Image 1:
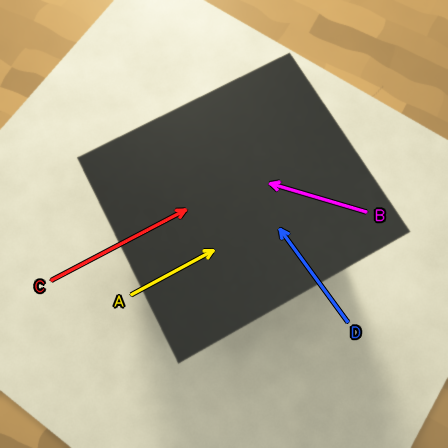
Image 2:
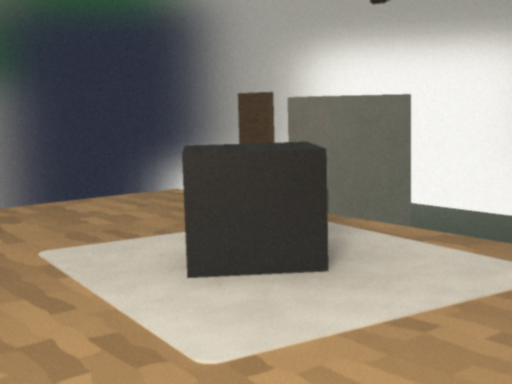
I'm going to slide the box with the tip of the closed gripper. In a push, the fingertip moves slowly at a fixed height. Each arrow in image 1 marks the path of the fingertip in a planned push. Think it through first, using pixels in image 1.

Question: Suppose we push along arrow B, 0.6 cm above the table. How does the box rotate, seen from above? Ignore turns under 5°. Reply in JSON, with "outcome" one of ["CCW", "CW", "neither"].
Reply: Center of mass: (236, 220)
Path: (366, 211) to (270, 183)
Looking along the push, its line passes 4.2 cm right of the center of mass.
Pushing on the right turns it counterclockwise.
Answer: {"outcome": "CCW"}
